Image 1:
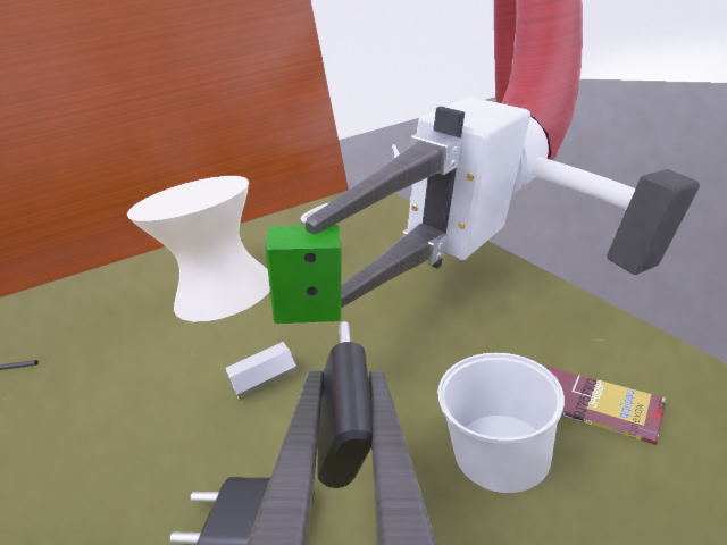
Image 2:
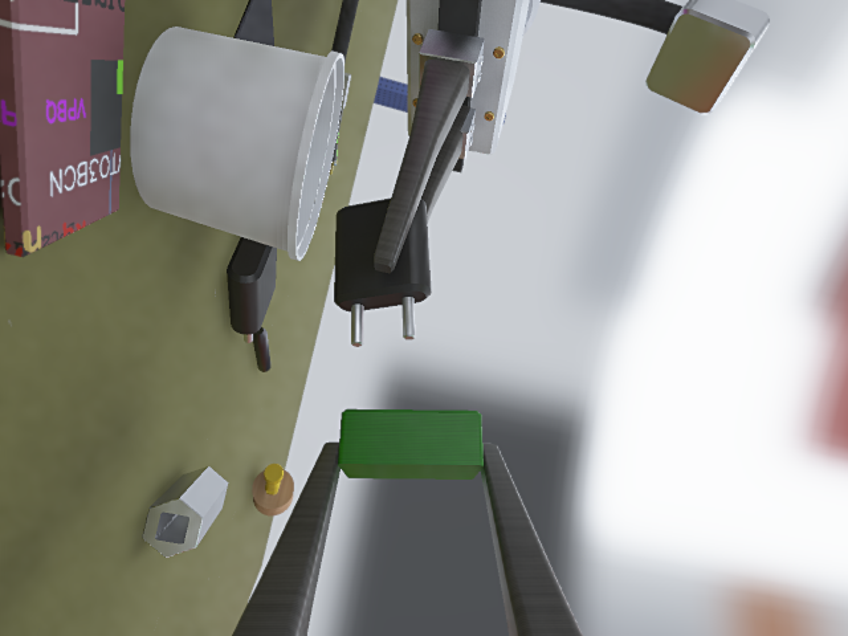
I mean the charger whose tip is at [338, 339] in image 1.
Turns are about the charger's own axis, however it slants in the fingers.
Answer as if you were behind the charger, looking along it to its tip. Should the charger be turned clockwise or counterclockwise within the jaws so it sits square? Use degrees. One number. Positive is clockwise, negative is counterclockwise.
-14
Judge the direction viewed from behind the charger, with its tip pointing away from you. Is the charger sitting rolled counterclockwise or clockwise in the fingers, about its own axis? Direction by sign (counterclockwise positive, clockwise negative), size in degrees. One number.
-14
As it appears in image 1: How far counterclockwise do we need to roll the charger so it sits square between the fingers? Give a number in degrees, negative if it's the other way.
14
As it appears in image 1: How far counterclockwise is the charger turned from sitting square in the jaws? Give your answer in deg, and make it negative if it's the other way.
-14
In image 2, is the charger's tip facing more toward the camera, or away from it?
Toward
